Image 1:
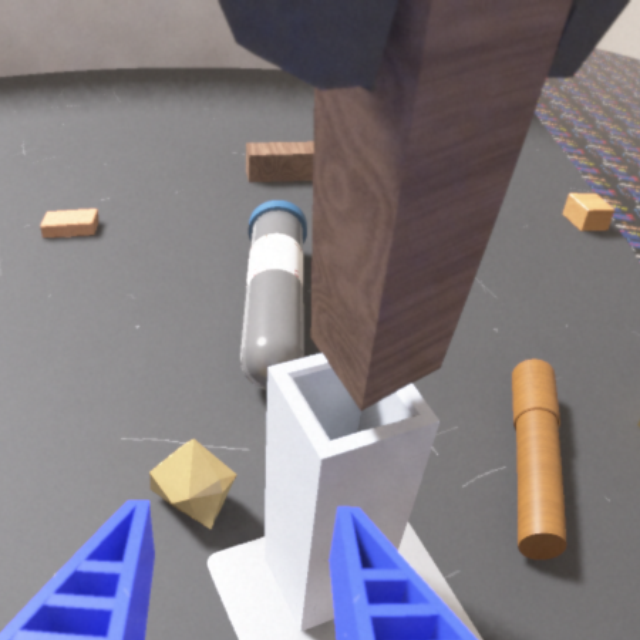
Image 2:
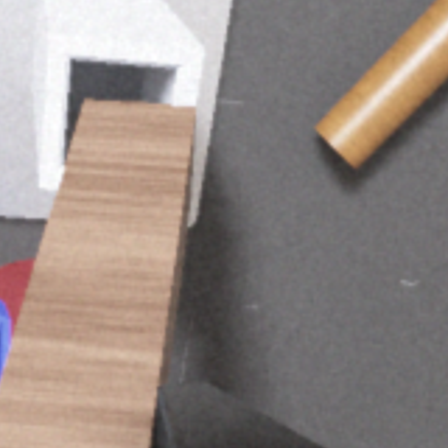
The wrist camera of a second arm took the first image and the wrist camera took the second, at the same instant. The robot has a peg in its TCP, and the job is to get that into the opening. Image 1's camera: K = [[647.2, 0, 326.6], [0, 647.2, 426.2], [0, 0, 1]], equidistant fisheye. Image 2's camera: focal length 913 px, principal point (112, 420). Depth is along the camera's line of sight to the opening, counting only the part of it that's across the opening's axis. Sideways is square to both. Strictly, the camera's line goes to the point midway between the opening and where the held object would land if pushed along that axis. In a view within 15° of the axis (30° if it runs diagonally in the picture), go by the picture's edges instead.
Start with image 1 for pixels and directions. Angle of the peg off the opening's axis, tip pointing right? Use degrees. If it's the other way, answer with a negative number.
0
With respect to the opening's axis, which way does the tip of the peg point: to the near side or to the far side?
far side
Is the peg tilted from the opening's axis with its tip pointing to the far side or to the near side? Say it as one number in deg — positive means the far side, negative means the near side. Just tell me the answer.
+20
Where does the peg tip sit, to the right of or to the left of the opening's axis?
right
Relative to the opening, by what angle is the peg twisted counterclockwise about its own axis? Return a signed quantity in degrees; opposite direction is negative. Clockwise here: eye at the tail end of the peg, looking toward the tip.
+7
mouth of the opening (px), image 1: (352, 393)
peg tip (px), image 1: (375, 352)
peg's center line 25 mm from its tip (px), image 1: (389, 279)
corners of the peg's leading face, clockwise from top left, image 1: (311, 337), (388, 299), (440, 368), (360, 411)
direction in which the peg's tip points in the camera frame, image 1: [-0.03, 0.39, 0.92]
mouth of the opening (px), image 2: (119, 120)
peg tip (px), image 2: (139, 152)
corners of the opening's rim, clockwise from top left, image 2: (70, 60), (178, 70), (163, 176), (62, 168)
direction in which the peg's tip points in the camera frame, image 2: [0.13, -0.73, 0.67]
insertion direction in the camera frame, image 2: [-0.09, -0.54, 0.84]
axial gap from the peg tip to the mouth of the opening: 12.5 mm
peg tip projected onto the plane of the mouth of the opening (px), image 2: (132, 132)
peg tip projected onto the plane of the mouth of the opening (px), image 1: (367, 396)
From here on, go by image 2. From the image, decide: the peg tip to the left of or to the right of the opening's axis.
right
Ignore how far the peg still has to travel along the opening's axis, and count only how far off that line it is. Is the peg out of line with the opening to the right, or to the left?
right
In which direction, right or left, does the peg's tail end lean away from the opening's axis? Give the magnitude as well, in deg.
left, 17°
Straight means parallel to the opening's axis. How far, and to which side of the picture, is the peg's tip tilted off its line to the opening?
17° to the right
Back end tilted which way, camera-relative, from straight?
Away from the camera.
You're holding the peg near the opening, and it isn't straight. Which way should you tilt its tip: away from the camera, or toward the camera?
away
